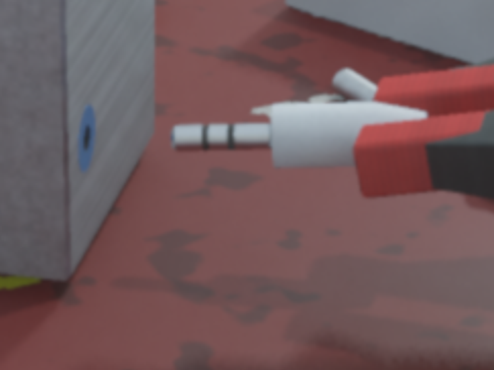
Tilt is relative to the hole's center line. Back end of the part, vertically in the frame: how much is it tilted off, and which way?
7°, up
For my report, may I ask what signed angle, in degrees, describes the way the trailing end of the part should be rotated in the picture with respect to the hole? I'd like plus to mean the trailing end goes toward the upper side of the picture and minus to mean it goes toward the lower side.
-7°
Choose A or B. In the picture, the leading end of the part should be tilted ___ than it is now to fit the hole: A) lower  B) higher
B
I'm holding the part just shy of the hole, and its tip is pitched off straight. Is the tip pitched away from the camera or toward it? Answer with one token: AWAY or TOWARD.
TOWARD
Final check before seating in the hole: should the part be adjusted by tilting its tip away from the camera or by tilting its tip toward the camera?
It should be adjusted by tilting its tip 4° away from the camera.
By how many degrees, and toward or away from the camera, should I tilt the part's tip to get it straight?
4 degrees, away from the camera.
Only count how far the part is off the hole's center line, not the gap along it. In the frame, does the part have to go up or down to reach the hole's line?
It has to go down in the frame.
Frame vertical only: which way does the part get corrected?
Toward the bottom
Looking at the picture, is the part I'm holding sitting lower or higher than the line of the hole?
higher
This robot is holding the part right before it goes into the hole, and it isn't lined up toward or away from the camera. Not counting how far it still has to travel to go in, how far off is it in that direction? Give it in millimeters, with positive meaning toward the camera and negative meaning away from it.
-3 mm
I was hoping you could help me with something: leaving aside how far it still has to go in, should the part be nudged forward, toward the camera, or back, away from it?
forward
